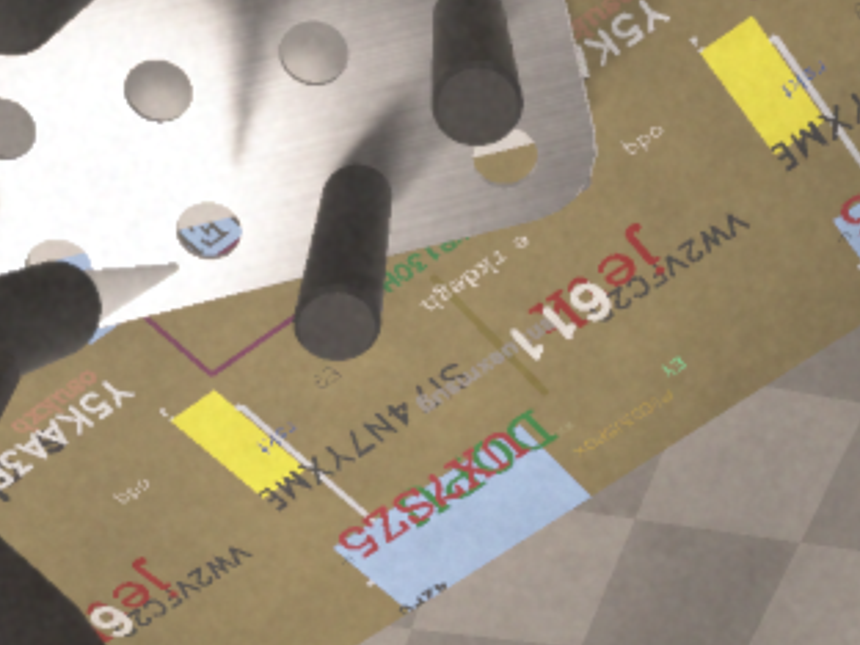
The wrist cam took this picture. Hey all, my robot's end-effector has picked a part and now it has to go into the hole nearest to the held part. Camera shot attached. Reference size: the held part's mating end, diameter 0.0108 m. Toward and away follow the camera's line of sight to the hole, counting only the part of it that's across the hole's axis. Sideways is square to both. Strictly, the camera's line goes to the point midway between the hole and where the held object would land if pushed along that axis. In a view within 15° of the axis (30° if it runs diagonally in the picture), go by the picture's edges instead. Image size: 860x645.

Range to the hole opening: 25.1 cm
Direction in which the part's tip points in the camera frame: [0.07, 0.03, 1.00]
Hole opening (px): [208, 231]
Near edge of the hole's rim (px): [220, 203]
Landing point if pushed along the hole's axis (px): [198, 214]
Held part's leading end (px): [174, 267]
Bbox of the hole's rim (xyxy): [175, 201, 242, 260]

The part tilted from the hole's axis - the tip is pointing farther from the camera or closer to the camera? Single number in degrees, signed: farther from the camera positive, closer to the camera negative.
14

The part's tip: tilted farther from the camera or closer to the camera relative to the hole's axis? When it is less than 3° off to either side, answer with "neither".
Farther
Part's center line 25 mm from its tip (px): [113, 288]
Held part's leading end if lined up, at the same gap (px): [185, 285]
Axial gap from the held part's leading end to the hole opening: 0.0229 m
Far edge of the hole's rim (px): [196, 258]

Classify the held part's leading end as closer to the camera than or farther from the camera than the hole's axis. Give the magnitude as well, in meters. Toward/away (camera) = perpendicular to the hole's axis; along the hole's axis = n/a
0.0026 m closer

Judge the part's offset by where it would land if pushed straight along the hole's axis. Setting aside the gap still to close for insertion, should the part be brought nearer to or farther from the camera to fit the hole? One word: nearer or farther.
farther
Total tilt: 22°
